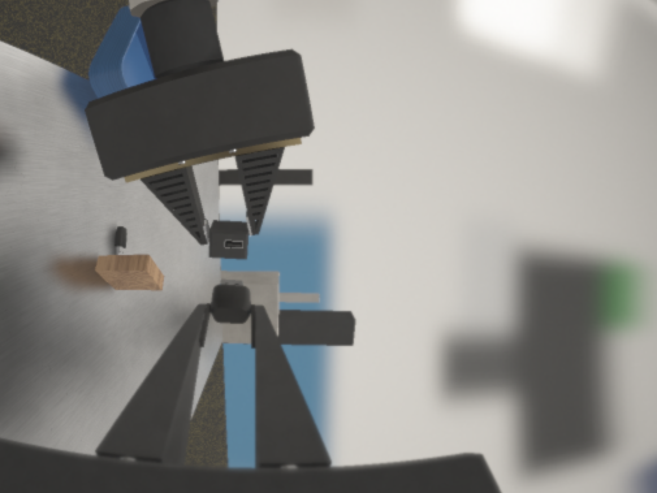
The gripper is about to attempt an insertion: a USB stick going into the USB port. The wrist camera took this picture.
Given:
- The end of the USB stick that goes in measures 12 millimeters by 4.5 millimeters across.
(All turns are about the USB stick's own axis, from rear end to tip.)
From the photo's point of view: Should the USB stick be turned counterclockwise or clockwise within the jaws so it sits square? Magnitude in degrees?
Counterclockwise, 3.8°
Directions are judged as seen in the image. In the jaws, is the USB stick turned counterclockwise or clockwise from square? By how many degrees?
Clockwise, 3.8°
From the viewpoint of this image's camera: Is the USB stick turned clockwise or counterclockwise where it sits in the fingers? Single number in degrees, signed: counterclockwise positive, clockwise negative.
-3.8
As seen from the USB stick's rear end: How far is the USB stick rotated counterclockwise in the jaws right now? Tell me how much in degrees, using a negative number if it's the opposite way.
-3.8
